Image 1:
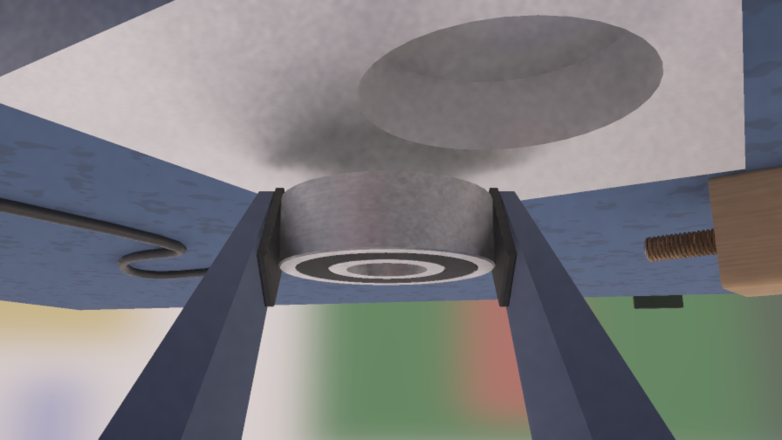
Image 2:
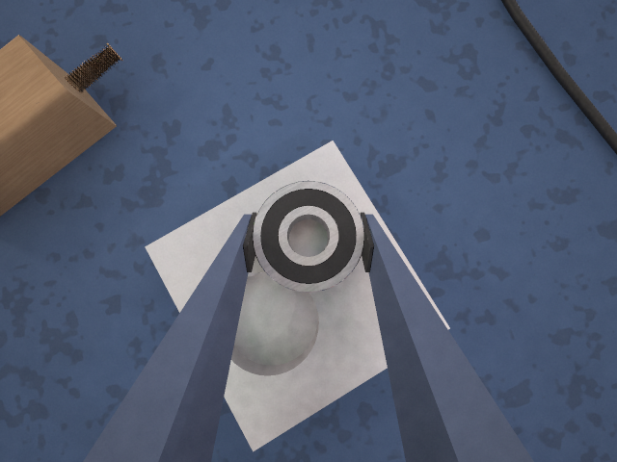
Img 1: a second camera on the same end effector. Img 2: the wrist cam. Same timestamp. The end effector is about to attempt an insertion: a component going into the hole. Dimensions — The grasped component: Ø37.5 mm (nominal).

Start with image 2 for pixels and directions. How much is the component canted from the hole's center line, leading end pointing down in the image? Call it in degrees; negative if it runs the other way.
-1
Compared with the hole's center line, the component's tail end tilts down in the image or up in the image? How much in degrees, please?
Down, 1°
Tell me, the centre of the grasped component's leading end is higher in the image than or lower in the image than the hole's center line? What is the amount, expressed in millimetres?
Higher, 32 mm
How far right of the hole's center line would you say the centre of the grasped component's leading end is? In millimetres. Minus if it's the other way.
15
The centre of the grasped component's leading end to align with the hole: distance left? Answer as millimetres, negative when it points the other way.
15
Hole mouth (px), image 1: (503, 98)
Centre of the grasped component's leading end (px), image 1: (386, 204)
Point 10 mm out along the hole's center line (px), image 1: (506, 171)
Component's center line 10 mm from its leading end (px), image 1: (386, 259)
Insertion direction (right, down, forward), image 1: [0.00, -0.97, 0.23]
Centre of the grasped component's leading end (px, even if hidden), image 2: (308, 238)
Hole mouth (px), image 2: (268, 322)
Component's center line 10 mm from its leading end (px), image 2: (308, 235)
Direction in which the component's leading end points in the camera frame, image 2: [0.00, 0.10, 0.99]
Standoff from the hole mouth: 6 mm
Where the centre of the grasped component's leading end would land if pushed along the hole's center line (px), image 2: (308, 239)
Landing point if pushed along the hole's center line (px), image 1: (386, 173)
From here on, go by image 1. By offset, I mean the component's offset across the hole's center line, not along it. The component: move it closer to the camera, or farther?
Closer
